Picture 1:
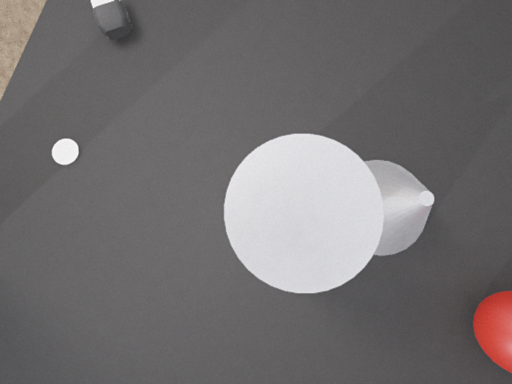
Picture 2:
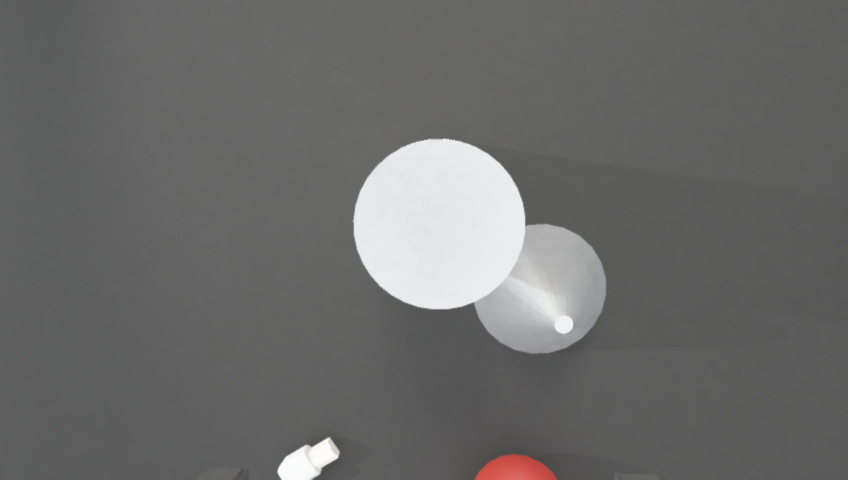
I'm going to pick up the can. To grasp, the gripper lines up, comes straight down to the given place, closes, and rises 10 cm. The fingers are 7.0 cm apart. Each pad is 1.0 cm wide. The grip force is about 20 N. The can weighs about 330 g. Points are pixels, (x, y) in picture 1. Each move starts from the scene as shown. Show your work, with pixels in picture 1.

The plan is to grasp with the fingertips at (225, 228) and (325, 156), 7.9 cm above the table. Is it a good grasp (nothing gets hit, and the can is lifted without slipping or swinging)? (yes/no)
Way in: clear.
The fingers overlap it by 4.3 cm from their tips.
Width at the pads: 6.3 cm
Once gripped, the pads press on it about 5° from head-on.
Weight: about 330 g
Center of mass: (288, 216), 1.6 cm horizontally from the middle of where it's gripped
The pads can hold that.
Answer: yes

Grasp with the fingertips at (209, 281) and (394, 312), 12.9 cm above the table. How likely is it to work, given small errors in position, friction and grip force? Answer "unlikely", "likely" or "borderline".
Way in: clear.
Between the pads: nothing. They close 0.7 cm short of it.
Answer: unlikely

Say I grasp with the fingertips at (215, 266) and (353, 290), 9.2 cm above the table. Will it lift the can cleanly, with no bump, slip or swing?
Way in: clear.
The fingers overlap it by 3.0 cm from their tips.
They meet a corner or a slope.
That's too steep for friction to hold.
Answer: No.

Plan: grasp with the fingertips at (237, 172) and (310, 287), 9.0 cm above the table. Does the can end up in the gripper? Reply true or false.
Way in: clear.
The fingers overlap it by 3.2 cm from their tips.
Width at the pads: 6.3 cm
Once gripped, the pads press on it about 5° from head-on.
Weight: about 330 g
Center of mass: (288, 216), 1.3 cm horizontally from the middle of where it's gripped
The pads can hold that.
Answer: true
